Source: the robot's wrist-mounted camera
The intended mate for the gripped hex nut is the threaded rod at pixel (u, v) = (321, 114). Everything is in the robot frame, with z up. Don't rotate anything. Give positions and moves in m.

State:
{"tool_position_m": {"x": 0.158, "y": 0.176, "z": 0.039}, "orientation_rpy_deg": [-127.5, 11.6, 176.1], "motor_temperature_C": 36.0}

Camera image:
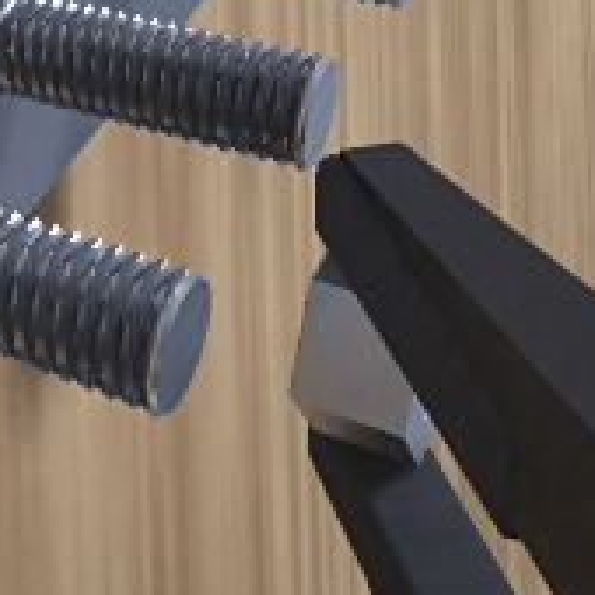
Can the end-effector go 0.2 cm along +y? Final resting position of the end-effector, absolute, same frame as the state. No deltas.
{"x": 0.158, "y": 0.178, "z": 0.039}
